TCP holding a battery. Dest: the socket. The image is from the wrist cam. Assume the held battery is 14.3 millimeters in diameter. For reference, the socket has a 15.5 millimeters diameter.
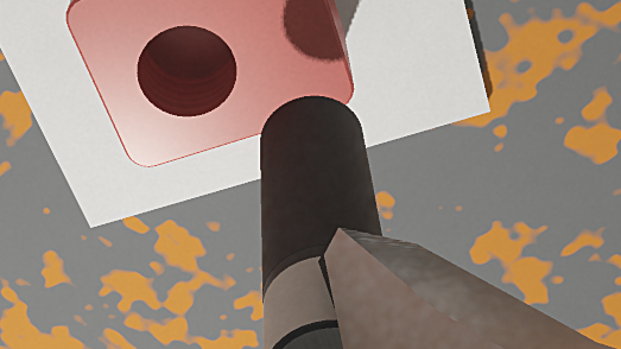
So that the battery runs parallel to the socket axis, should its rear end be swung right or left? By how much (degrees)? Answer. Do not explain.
0°
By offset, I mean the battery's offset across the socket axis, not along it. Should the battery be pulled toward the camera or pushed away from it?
pulled
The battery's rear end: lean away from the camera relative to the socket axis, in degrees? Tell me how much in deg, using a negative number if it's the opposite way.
0
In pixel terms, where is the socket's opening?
[186, 72]
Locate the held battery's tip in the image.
[310, 139]
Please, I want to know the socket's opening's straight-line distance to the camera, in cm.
16.2 cm
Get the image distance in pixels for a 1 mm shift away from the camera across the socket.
5.9
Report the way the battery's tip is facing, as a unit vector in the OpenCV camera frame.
[0.14, -0.58, 0.80]
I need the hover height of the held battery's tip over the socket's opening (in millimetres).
15.6 mm
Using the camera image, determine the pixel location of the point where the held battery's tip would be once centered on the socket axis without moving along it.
[181, 119]
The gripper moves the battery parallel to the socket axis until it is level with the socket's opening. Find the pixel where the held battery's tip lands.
[306, 90]
